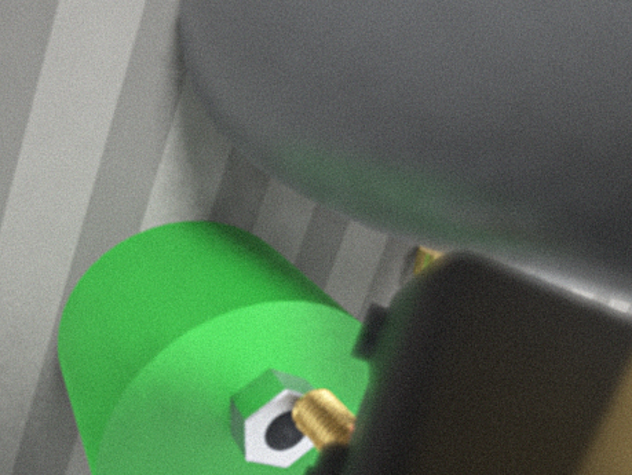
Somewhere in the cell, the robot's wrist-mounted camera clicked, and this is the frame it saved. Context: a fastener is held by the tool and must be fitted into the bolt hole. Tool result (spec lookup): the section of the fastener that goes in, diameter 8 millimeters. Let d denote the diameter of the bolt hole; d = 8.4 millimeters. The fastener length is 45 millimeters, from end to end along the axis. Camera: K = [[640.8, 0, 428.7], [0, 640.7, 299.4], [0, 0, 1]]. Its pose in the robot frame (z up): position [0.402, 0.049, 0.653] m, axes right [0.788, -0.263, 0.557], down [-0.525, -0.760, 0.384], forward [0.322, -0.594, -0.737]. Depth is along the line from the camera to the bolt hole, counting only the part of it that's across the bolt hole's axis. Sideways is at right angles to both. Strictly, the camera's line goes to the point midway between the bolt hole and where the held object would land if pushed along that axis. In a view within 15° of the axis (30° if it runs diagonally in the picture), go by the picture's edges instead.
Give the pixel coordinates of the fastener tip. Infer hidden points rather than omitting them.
(313, 408)
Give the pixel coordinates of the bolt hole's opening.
(287, 430)
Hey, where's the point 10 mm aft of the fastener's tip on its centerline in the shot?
(340, 437)
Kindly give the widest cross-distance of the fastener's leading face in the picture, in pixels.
45
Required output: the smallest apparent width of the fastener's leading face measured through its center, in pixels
34
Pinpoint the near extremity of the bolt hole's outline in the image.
(275, 416)
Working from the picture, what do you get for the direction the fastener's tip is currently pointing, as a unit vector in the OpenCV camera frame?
[-0.57, -0.35, 0.74]
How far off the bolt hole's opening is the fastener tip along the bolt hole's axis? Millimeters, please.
1.5 mm
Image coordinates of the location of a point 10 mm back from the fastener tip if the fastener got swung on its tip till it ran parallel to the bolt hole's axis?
(339, 439)
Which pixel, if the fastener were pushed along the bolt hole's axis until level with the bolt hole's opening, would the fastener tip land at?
(309, 404)
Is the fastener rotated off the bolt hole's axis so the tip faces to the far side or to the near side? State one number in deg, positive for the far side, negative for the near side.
+2
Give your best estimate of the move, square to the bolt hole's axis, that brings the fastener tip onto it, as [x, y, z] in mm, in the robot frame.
[-5.6, -2.1, 0.0]
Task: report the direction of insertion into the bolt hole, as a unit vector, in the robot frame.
[0.00, 0.00, -1.00]
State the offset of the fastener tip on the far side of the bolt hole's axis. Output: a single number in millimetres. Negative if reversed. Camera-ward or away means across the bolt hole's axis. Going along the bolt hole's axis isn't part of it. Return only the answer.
-1.6
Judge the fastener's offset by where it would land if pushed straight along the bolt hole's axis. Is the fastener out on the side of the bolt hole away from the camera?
No
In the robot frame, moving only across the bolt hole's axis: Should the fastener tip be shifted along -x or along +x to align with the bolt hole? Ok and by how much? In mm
5.6 mm -x
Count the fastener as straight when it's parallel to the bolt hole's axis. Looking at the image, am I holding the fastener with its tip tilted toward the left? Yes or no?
Yes
